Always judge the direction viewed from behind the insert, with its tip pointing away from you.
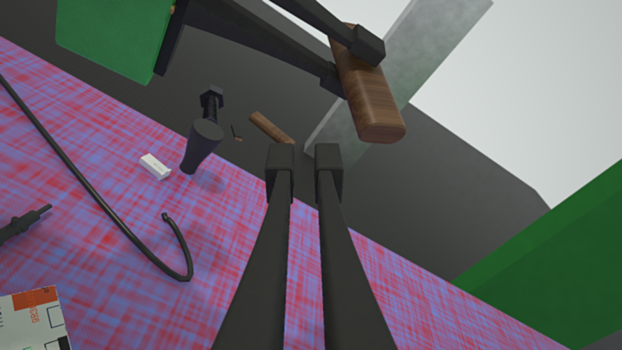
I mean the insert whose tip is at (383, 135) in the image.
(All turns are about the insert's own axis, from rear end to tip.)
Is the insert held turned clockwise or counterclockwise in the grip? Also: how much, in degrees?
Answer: Clockwise, 14 degrees
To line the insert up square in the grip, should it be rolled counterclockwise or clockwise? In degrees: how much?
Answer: Counterclockwise, 14 degrees
